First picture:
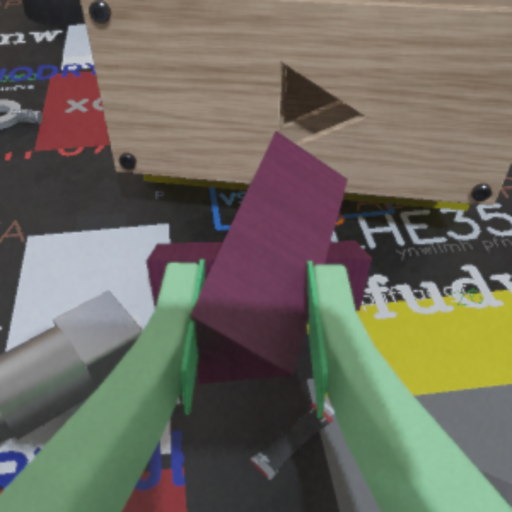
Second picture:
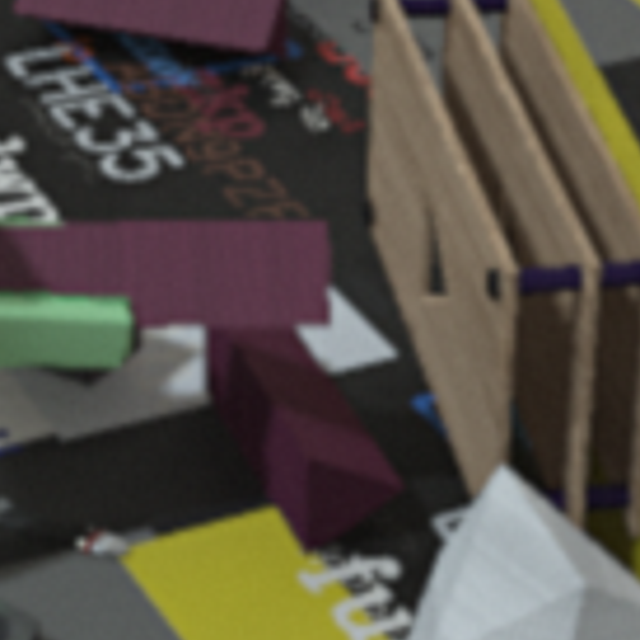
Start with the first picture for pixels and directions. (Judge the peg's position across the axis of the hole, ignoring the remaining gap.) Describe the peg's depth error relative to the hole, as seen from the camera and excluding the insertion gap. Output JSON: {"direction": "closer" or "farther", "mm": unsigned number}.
{"direction": "farther", "mm": 6}

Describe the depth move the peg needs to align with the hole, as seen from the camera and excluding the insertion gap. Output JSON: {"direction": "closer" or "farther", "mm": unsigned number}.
{"direction": "closer", "mm": 6}

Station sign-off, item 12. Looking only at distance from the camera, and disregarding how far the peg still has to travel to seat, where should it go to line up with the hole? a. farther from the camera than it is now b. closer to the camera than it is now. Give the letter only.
b

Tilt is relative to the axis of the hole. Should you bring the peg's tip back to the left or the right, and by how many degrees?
The left, 7.2°

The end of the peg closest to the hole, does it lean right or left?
It leans right.

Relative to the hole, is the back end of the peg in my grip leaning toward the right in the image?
No
